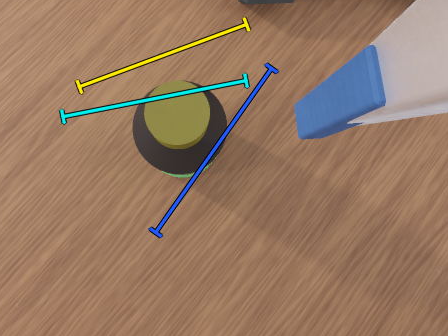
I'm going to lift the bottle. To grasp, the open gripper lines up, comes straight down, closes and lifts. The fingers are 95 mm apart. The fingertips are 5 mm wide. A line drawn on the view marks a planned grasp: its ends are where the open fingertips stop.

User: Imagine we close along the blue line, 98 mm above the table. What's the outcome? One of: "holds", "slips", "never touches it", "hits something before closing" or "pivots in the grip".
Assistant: never touches it
